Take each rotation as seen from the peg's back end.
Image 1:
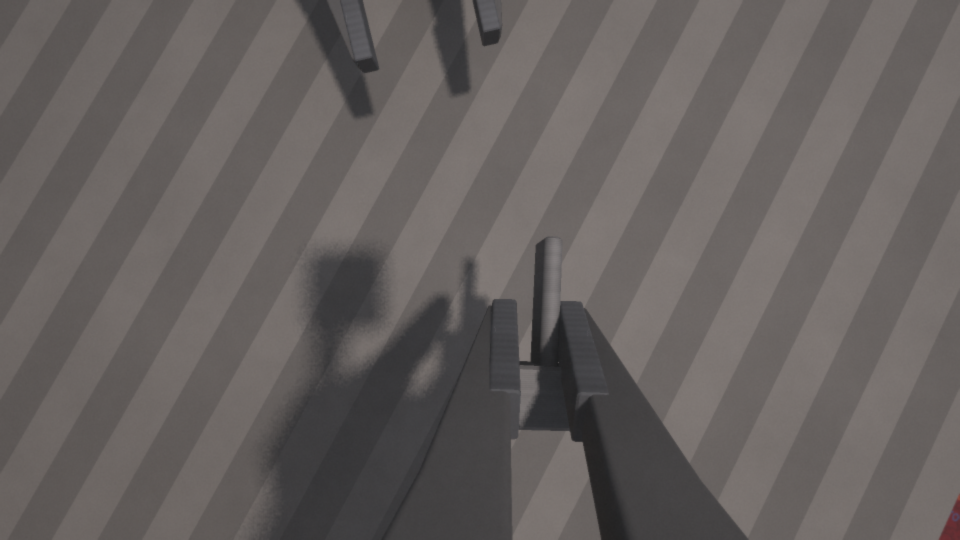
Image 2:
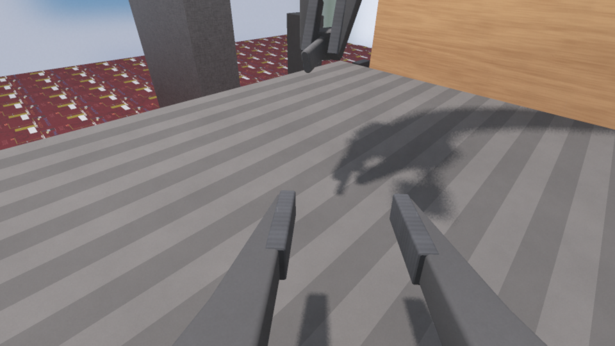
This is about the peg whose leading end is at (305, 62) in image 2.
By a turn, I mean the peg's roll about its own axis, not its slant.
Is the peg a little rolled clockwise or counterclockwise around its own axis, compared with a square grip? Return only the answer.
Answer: clockwise
